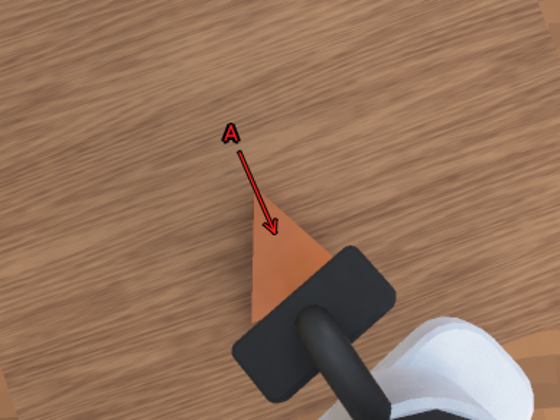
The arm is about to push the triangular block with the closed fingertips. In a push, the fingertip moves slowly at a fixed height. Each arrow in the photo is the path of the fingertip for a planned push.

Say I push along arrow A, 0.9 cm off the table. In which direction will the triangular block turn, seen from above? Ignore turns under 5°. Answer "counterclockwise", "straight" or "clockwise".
straight
